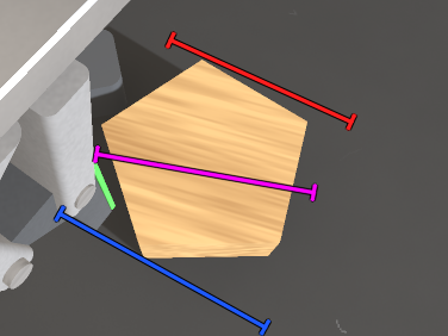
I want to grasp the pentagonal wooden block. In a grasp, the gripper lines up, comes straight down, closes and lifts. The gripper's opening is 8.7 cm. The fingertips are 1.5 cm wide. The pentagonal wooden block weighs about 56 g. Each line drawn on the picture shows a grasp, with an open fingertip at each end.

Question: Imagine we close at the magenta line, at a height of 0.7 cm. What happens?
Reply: It's held firmly, and lifts cleanly.
